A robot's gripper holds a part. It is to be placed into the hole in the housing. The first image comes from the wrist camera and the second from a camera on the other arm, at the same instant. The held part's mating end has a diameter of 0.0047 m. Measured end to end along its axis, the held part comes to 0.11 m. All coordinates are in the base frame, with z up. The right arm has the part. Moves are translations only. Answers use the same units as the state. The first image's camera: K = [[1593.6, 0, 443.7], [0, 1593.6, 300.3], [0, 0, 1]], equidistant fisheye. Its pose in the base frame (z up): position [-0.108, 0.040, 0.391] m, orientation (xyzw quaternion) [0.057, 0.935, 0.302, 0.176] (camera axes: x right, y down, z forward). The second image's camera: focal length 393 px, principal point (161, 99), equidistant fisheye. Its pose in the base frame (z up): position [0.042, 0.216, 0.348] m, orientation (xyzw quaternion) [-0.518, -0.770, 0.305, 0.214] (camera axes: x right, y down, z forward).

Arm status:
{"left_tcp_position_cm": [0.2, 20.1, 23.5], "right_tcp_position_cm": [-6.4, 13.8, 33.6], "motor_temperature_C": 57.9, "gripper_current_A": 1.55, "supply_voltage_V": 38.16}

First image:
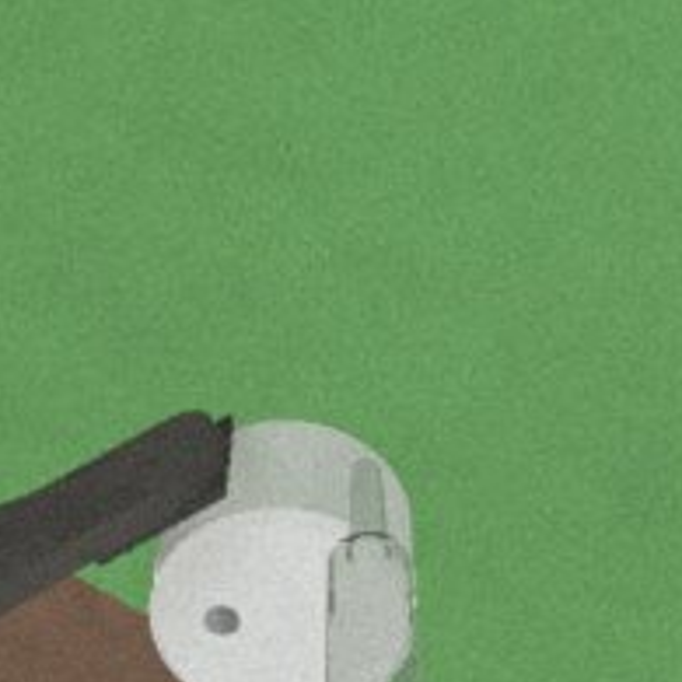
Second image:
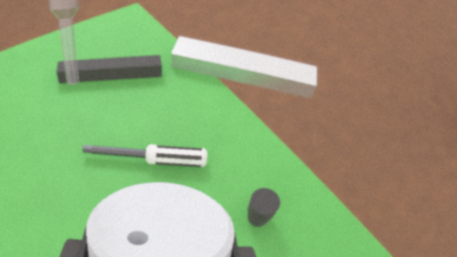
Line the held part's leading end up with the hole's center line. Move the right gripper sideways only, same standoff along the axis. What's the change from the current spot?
[2.7, 3.5, 1.6]
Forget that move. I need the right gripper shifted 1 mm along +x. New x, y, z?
[-6.3, 13.8, 33.6]
